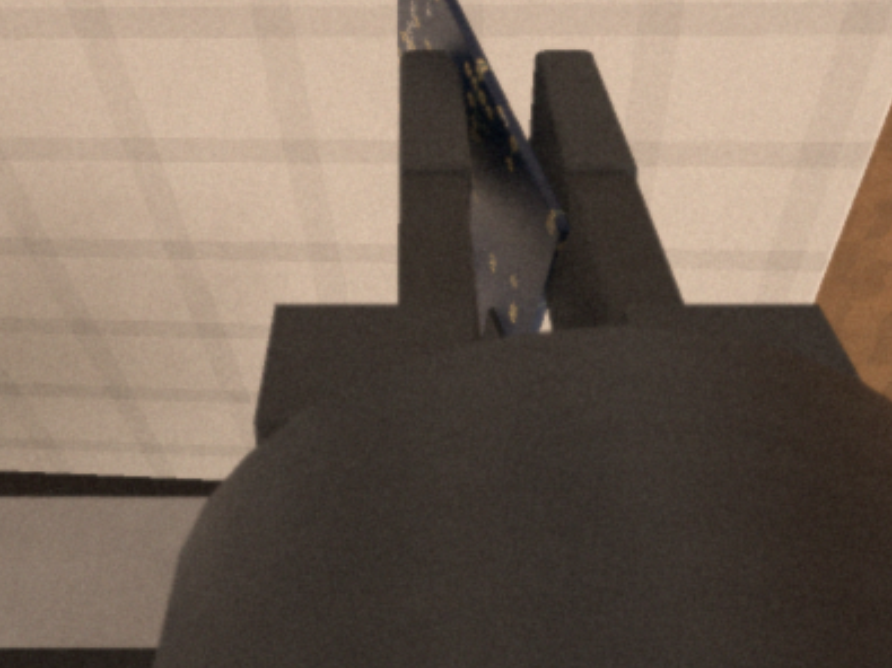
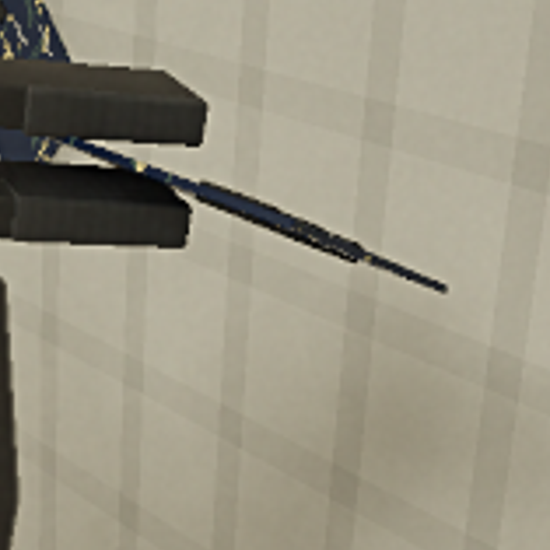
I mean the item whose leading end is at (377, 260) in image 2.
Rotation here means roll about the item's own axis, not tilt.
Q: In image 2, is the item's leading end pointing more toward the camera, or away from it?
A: Toward
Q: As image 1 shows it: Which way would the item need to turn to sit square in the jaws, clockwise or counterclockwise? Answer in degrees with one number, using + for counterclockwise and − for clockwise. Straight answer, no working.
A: -20
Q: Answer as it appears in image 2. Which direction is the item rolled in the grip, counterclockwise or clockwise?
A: Clockwise
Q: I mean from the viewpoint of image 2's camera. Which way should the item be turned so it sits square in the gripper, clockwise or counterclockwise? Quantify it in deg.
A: Counterclockwise, 20°
